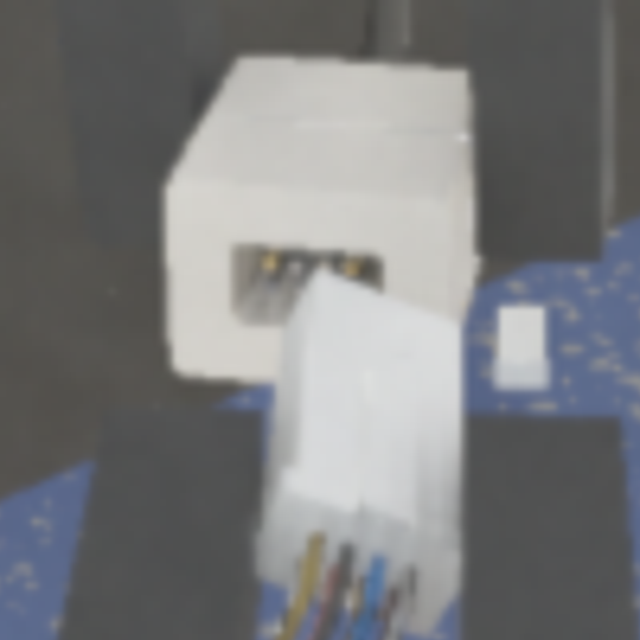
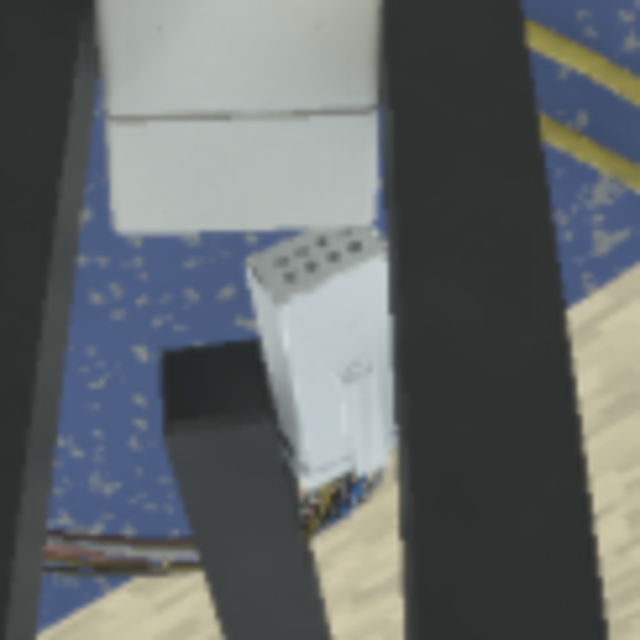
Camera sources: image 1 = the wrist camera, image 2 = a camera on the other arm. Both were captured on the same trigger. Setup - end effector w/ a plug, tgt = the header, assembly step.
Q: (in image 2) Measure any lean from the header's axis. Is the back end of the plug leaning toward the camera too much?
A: No
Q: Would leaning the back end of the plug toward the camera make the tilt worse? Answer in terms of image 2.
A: No
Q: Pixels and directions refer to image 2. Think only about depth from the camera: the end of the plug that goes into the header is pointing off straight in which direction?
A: Toward the camera
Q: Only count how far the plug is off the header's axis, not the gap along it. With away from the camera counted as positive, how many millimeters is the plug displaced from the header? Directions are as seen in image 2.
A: -1.6 mm
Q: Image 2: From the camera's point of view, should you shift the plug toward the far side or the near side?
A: The far side
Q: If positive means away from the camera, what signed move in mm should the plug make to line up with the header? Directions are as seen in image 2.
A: +1.6 mm
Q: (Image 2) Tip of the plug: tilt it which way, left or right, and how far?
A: 7.2° to the right
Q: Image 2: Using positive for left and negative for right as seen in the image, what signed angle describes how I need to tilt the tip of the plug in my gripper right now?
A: -7.2°
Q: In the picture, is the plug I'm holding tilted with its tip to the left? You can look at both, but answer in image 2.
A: Yes
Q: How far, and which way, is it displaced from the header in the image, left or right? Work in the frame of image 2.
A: 6.2 mm right
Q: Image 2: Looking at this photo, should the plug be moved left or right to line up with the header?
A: It should be moved left.
